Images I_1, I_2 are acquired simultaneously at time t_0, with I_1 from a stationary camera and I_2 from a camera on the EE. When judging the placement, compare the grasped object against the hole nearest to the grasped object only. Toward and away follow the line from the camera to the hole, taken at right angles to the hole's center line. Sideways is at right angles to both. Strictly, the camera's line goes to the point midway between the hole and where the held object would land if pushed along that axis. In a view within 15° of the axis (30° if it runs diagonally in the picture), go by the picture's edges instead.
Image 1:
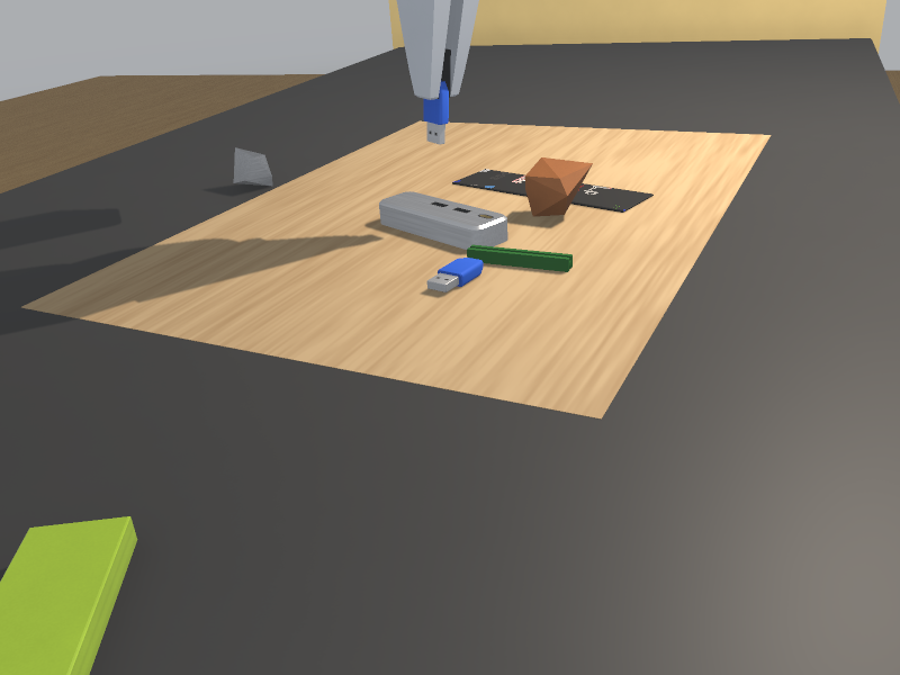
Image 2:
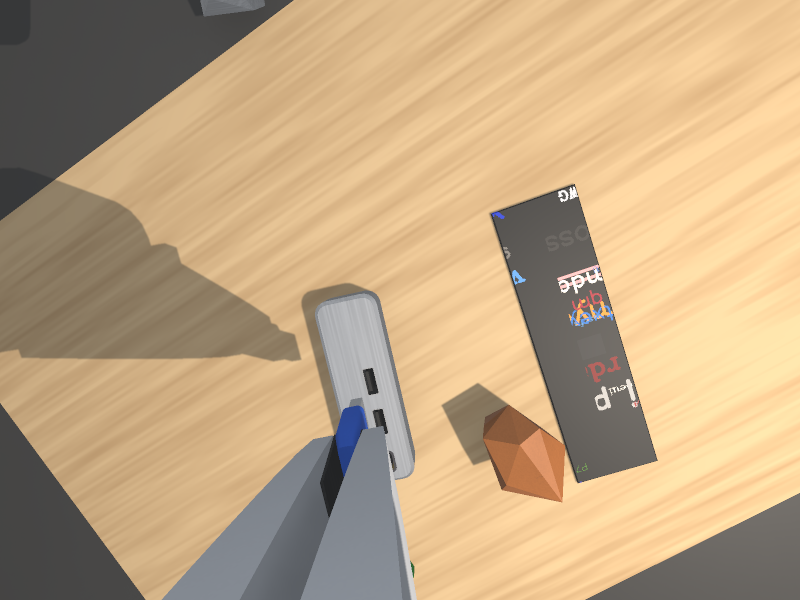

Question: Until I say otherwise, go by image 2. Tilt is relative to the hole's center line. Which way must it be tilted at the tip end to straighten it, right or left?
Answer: right
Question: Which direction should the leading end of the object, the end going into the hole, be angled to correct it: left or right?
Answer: right
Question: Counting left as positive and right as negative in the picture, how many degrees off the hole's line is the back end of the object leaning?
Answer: -5°
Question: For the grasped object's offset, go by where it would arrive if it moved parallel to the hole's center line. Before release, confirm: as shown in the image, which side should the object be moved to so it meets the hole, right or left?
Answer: Left
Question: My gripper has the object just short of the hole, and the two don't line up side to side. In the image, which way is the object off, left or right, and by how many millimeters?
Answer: Right, 0.7 mm
